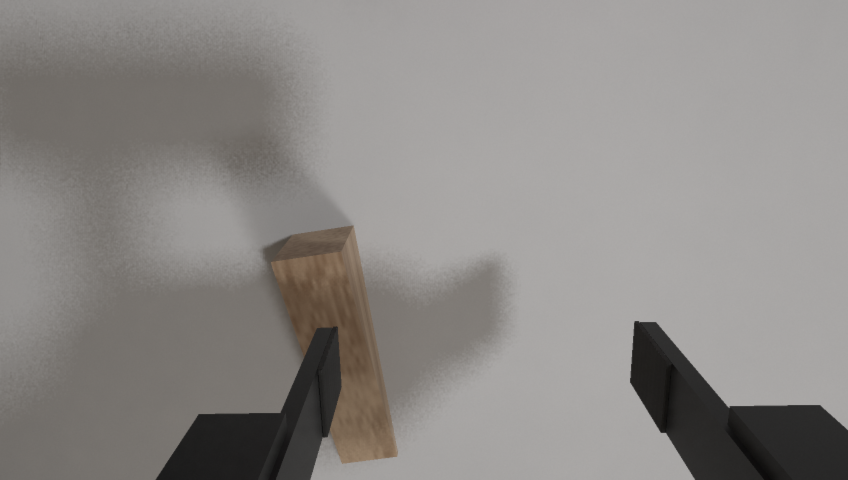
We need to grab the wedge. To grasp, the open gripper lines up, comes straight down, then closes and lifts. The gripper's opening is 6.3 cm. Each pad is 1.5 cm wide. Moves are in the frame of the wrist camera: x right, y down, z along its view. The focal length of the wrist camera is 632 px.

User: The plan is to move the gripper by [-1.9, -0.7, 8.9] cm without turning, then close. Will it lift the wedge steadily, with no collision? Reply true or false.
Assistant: false
